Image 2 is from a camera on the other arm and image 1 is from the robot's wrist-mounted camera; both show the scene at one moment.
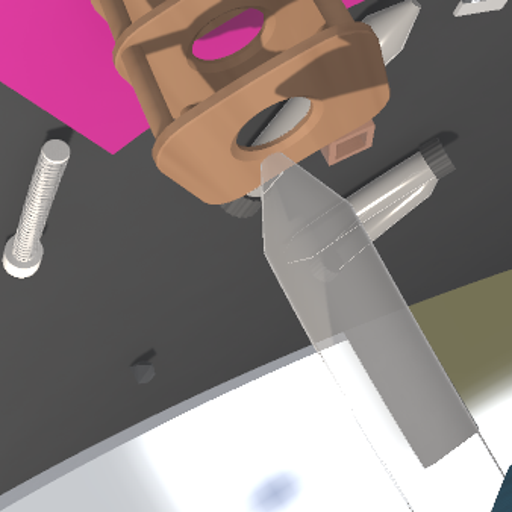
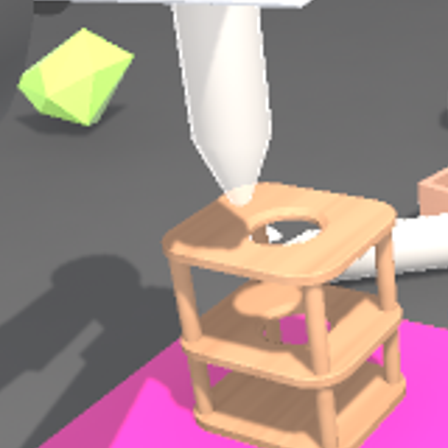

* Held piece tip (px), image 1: (271, 159)
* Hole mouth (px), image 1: (277, 129)
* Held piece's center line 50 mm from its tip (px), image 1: (394, 386)
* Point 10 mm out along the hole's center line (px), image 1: (295, 163)
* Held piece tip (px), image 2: (240, 201)
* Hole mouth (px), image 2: (284, 225)
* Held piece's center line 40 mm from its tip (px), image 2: (218, 31)
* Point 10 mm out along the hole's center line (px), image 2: (279, 189)
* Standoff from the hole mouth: 15.3 mm
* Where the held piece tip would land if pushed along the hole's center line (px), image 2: (249, 259)
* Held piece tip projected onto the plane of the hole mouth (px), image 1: (241, 101)
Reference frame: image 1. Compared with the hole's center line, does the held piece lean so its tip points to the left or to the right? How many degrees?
Right, 1°
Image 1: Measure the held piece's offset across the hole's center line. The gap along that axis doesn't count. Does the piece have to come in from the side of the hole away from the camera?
No
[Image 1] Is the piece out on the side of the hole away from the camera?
No
